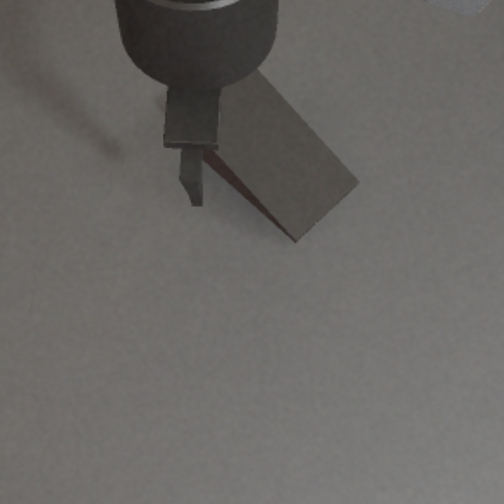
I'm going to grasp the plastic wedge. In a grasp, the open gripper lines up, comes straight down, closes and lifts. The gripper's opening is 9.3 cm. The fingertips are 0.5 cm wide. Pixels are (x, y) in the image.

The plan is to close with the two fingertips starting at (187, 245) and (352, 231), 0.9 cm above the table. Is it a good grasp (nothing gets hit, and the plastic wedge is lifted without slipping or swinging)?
No
